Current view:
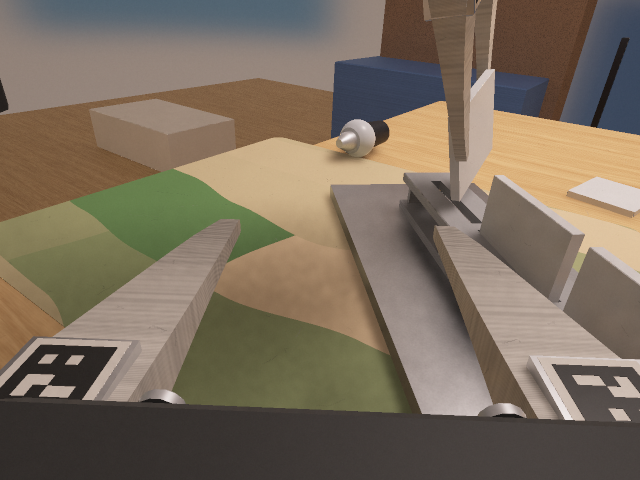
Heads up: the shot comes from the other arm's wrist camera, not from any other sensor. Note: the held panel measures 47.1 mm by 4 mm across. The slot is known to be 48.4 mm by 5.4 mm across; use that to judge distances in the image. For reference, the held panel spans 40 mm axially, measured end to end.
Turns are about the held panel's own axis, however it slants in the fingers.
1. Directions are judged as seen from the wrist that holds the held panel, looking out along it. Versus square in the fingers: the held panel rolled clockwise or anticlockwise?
Clockwise
